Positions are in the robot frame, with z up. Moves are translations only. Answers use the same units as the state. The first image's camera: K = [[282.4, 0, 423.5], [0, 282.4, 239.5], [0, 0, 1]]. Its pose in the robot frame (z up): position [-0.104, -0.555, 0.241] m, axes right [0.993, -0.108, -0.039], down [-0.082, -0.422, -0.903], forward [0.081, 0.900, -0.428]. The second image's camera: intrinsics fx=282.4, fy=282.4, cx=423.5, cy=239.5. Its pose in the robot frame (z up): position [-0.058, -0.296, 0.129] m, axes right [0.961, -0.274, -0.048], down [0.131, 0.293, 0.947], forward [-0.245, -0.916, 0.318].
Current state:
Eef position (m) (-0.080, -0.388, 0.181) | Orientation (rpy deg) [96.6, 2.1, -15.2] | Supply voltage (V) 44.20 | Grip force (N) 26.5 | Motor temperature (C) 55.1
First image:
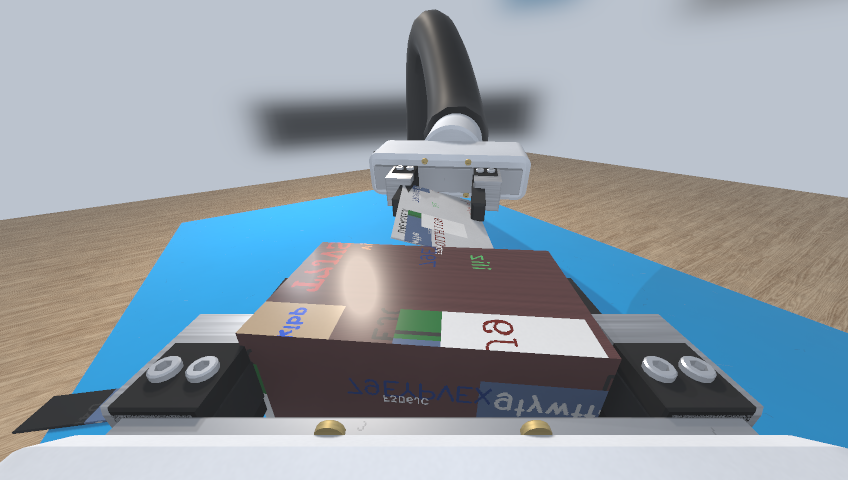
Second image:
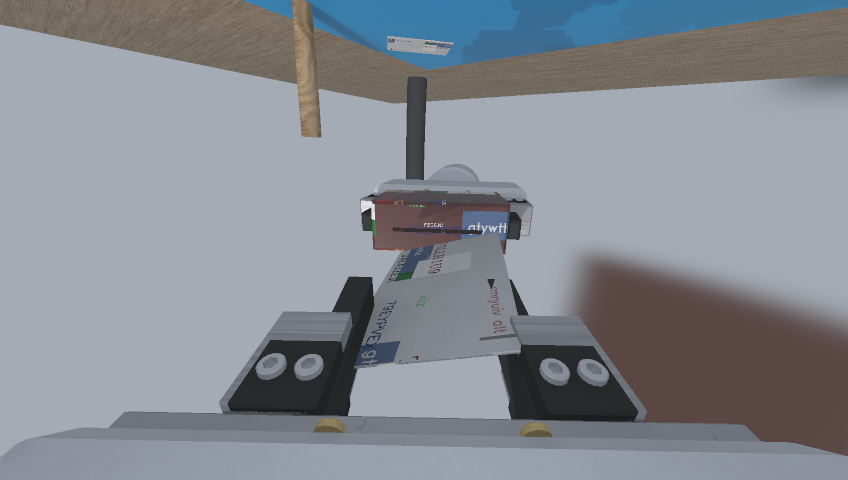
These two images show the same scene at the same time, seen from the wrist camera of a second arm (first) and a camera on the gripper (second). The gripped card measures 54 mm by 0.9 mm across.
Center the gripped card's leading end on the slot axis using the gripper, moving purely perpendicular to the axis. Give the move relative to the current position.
(-0.006, 0.001, 0.000)
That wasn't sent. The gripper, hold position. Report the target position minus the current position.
(0.000, 0.000, 0.000)
